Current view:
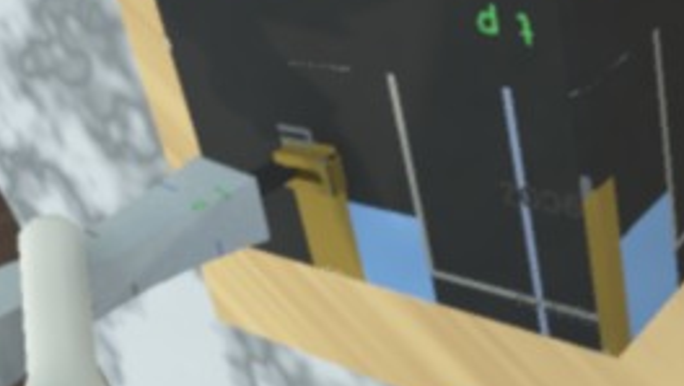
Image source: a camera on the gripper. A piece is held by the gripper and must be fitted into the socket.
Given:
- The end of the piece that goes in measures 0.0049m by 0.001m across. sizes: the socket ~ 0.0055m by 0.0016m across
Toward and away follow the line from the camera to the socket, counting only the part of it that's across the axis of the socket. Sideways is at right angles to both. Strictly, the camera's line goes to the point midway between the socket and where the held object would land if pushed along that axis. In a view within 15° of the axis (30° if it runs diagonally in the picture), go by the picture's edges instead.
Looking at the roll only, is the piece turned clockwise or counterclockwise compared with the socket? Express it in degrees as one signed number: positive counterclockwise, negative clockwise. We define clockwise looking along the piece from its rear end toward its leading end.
0
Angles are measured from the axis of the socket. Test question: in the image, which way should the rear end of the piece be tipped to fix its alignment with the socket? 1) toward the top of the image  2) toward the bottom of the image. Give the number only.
2
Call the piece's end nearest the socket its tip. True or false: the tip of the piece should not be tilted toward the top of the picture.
False
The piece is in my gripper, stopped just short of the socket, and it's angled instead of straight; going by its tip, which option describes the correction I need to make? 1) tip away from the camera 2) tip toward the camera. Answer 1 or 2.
1
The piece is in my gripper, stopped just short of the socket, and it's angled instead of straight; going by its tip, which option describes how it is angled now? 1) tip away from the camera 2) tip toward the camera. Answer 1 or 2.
2
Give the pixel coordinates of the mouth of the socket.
(304, 174)
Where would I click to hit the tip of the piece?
(284, 167)
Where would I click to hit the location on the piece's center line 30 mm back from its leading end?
(52, 294)
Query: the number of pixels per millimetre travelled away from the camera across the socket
5.4
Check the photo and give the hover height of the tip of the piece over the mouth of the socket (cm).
0.23 cm
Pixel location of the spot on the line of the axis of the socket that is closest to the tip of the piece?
(290, 184)
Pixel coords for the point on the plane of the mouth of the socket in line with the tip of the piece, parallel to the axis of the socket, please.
(297, 158)
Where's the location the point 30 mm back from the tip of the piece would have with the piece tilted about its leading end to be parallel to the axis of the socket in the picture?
(79, 317)
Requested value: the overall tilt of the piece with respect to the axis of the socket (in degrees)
9°
